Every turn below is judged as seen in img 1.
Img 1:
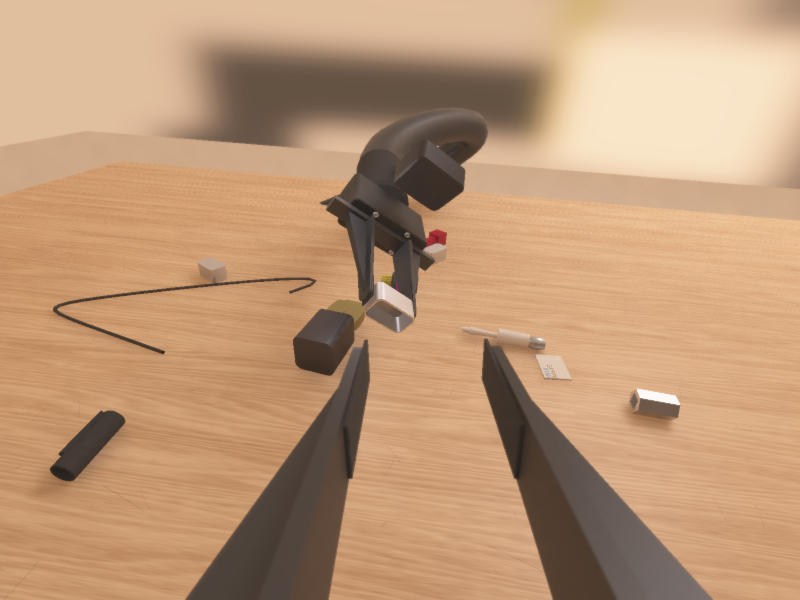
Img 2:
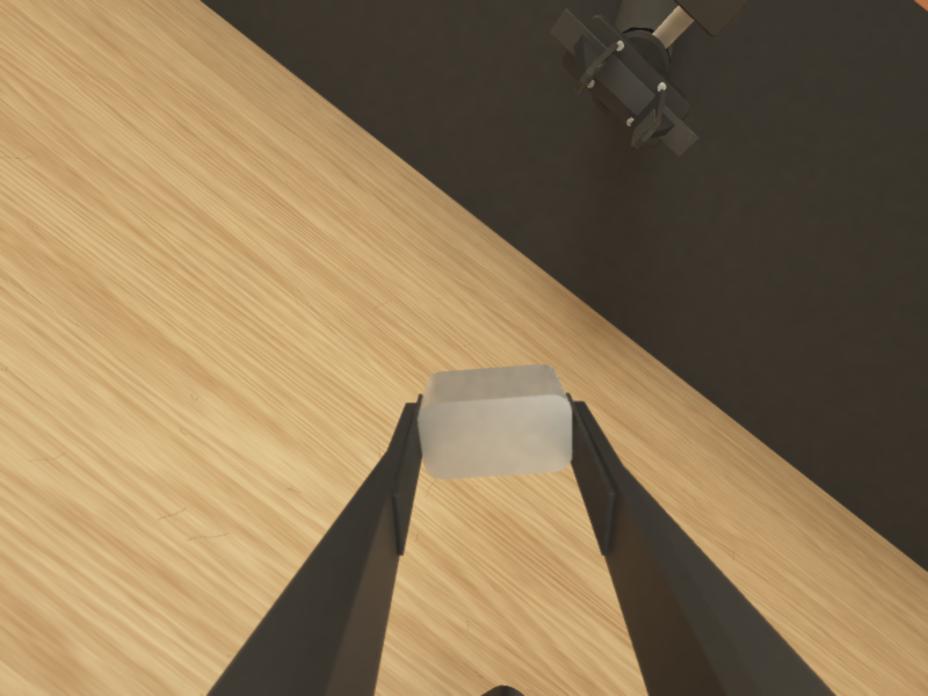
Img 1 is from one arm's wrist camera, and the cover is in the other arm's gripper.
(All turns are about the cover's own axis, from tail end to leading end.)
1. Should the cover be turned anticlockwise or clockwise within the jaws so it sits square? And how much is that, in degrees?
4 degrees anticlockwise

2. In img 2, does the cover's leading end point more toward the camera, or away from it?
Away
